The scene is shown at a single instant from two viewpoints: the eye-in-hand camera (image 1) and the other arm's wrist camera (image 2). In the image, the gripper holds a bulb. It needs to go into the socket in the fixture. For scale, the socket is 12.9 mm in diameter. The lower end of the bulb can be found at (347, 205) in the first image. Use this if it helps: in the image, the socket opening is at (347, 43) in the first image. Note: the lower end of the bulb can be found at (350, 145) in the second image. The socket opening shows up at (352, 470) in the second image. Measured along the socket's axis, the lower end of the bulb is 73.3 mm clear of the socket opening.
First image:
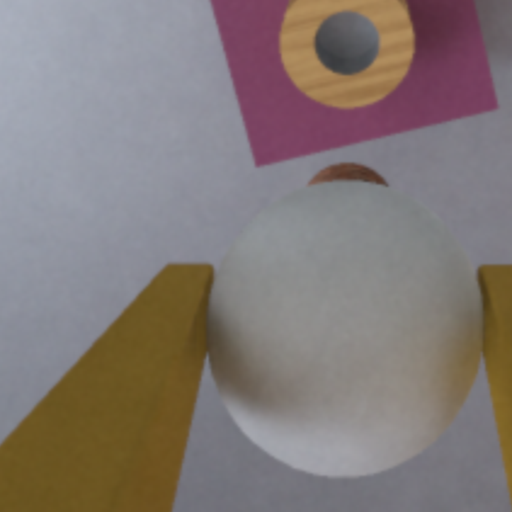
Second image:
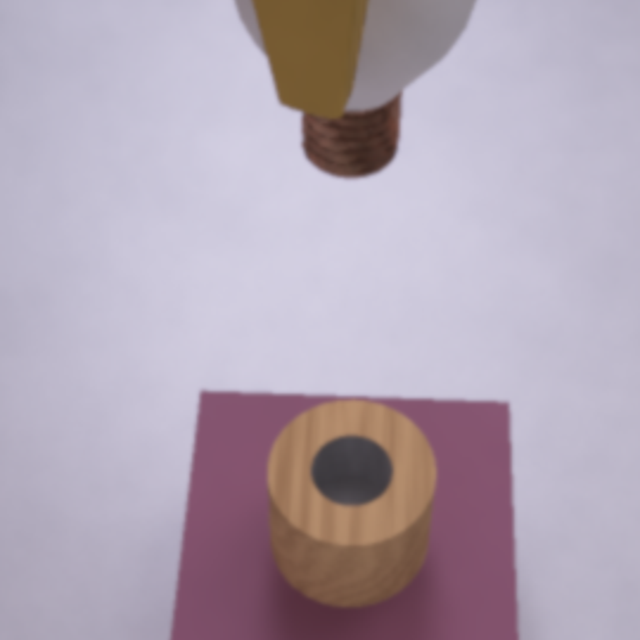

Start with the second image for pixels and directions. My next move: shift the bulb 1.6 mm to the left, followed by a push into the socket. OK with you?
No. That move goes the wrong way. Shift the bulb 1.6 mm to the right. Then slide it straight in.
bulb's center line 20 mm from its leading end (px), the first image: (346, 283)
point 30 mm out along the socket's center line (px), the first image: (345, 89)
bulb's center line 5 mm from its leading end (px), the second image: (351, 116)
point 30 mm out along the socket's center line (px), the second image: (356, 356)
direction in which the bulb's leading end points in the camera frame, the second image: [-0.04, 0.67, 0.74]
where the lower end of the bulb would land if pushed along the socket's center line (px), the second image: (341, 470)
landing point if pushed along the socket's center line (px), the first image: (349, 51)
